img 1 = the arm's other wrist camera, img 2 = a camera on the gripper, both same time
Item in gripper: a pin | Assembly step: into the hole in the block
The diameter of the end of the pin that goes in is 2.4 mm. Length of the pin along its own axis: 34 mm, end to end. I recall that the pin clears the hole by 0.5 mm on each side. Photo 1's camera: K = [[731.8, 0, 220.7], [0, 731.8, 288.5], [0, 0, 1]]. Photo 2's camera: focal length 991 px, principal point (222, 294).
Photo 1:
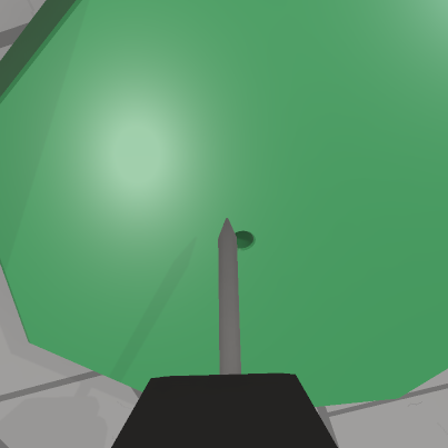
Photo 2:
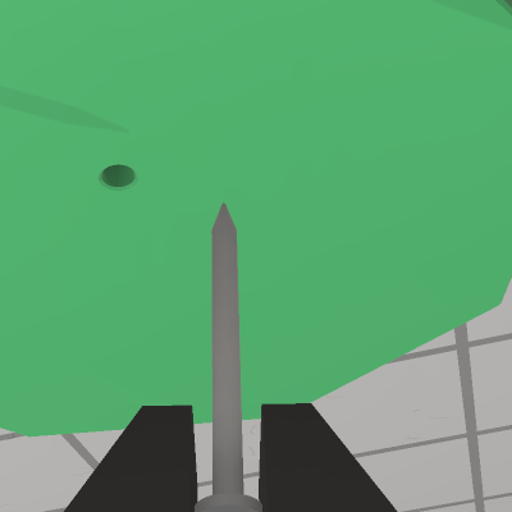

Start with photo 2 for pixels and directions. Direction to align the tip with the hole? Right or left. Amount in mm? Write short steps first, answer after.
Tip at (223, 204), hole at (118, 177)
Gap along the axis ≈ 6.6 mm
Pushed straight in, it lands at (218, 154)
Its miss has a component of 101.2 px right
Scale that way ≈ 9.68 px/mm
Offset = 101.2 / 9.68 = 10.5 mm
Final answer: left, 10.5 mm
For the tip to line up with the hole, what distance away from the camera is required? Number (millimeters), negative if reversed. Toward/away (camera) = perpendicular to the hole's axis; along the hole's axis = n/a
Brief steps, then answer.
Photo 2: tip at (223, 204), hole at (118, 177)
Photo 1: tip at (227, 218), hole at (241, 240)
Let g be the gap along the axis, d the offset away from photo 2's camera, and s the offset to the right in photo 2
s ≈ 10.4 mm
In photo 2 it looks 2.8 mm out along the axis: 0.75 g + 0.66 d - 0.04 s = 2.8
In photo 1 it looks -1.5 mm across the axis (right is positive): 0.99 d + 0.11 s = -1.5
Solving: g = 6.6 mm, d = -2.7 mm
Final answer: 2.7
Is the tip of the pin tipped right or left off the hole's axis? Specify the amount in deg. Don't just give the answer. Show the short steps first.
Tip at (223, 204)
30 mm back along its center line: (228, 474)
If it were straight, that would be at (255, 487)
The difference has a component of 27.3 px left
At about 12.37 px/mm, that's 27.3 / 12.37 = 2.2 mm
Its tail end leans asin(2.2 / 30) = 4° that way, so its tip points right
Final answer: right, 4°
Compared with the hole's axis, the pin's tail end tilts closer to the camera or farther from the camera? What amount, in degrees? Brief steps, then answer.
If it were straight, the pin would be seen about 51° from end-on
It's seen about 46° from end-on
Its tail end leans 51 - 46 = 5° closer to the camera, so its tip points farther from the camera
Final answer: closer, 5°
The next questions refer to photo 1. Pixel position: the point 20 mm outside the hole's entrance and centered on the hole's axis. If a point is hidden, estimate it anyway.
(259, 344)
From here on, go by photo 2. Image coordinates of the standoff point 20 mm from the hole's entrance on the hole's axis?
(124, 341)
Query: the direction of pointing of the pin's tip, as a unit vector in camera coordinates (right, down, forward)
[-0.01, -0.77, 0.63]
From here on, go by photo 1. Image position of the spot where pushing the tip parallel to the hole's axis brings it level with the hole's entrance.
(222, 187)
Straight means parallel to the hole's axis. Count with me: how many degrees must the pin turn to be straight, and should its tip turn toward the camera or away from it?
4 degrees, away from the camera.
